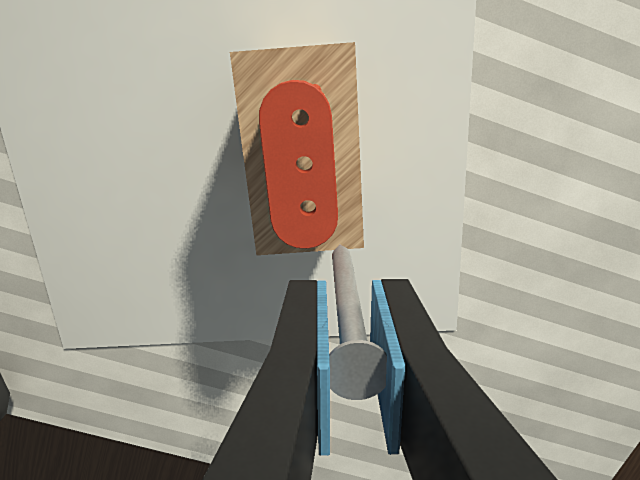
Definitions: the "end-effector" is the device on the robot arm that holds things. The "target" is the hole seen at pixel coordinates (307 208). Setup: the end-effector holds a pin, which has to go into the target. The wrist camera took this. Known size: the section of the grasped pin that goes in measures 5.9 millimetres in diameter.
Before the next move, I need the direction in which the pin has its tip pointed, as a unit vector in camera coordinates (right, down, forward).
[-0.01, -0.34, 0.94]

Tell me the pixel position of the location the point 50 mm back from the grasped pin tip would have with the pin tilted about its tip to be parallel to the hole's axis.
(349, 326)

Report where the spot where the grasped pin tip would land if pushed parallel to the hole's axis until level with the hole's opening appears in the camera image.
(336, 218)

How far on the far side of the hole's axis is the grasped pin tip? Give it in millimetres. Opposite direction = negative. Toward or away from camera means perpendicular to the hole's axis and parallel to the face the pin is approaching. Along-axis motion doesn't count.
4.5

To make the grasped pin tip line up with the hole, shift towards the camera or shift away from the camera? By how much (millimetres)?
Towards, 4.5 mm

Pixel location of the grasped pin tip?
(340, 245)

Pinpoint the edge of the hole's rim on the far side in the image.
(308, 216)

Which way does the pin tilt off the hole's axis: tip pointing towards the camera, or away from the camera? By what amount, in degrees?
Away, 1.4°

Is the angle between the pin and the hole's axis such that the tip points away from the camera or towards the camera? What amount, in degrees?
Away, 1.4°

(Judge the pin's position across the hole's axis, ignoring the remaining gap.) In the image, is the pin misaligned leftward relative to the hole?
No

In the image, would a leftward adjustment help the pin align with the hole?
Yes

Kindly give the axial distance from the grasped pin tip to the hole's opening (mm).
28.1 mm

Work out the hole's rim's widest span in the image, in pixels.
17 px

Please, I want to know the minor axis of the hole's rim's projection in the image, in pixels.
16 px
